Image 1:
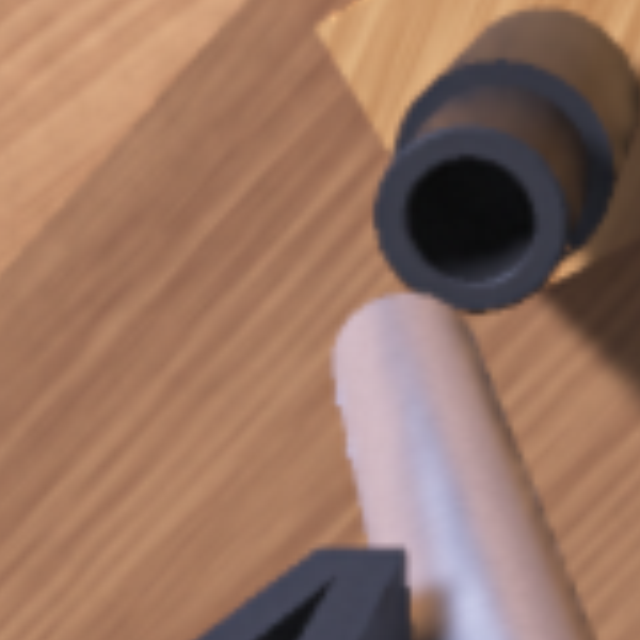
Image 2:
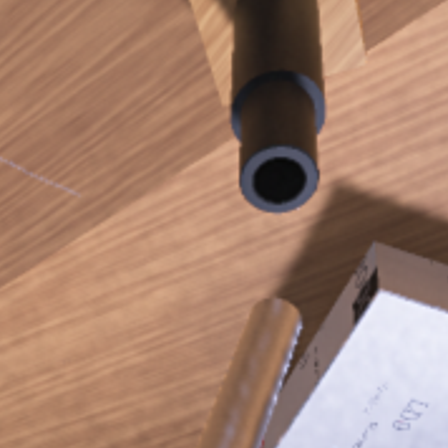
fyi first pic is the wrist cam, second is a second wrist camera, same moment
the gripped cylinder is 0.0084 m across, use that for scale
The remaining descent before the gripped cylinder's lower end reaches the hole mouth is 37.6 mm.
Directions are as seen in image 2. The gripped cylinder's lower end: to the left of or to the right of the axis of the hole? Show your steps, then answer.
Tip at (276, 318), hole at (278, 181)
Gap along the axis ≈ 37.6 mm
Pushed straight in, it lands at (274, 178)
Its miss has a component of 4.6 px to the left
Scale that way ≈ 5.55 px/mm
Offset = 4.6 / 5.55 = 0.8 mm
=> left
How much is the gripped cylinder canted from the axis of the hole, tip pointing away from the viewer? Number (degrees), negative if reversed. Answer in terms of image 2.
7
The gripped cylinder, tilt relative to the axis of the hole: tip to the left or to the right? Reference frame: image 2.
right
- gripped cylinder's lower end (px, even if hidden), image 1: (405, 358)
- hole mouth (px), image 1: (471, 221)
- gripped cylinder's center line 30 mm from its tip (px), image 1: (467, 561)
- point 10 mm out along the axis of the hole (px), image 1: (452, 250)
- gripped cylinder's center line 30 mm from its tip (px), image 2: (231, 439)
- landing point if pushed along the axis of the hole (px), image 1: (483, 226)
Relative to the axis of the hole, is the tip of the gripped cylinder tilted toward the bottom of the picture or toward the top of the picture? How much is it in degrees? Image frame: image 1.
up, 4°
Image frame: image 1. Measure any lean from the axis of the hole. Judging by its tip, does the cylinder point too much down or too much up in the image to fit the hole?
up
